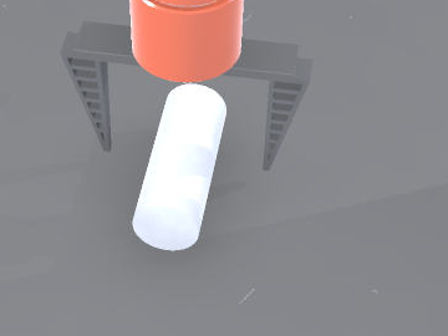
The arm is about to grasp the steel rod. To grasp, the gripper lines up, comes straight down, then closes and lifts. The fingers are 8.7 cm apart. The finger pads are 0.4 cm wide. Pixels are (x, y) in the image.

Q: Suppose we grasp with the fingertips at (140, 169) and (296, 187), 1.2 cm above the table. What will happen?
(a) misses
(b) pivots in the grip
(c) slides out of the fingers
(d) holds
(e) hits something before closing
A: d
